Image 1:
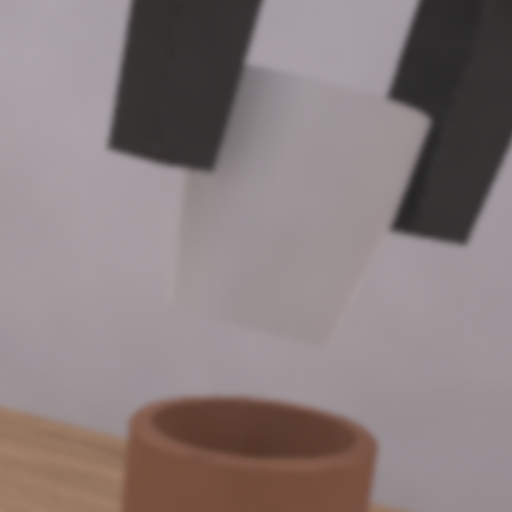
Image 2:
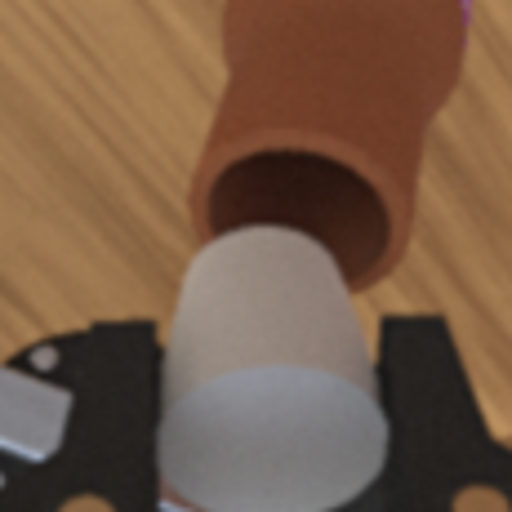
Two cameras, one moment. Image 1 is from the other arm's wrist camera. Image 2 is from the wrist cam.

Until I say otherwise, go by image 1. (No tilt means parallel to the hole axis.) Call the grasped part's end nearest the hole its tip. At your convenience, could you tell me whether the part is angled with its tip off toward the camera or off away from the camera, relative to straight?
Toward

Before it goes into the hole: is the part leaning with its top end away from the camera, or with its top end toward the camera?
away
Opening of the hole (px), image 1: [252, 427]
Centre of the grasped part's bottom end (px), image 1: [248, 325]
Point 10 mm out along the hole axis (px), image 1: [264, 335]
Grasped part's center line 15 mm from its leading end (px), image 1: [292, 179]
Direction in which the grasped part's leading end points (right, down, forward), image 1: [-0.26, 0.94, 0.23]
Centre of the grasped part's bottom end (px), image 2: [262, 288]
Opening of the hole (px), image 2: [297, 221]
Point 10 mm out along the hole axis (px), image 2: [282, 282]
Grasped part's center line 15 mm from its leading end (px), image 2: [268, 386]
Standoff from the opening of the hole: 0.0111 m
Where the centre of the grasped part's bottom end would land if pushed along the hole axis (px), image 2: [280, 221]
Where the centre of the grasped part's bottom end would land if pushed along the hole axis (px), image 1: [236, 429]

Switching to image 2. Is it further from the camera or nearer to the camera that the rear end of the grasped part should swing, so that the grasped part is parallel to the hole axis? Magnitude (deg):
7.2° further

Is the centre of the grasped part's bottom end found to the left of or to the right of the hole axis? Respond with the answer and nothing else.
Left

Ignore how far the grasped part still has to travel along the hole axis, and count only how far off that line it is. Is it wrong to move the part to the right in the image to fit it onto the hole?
No
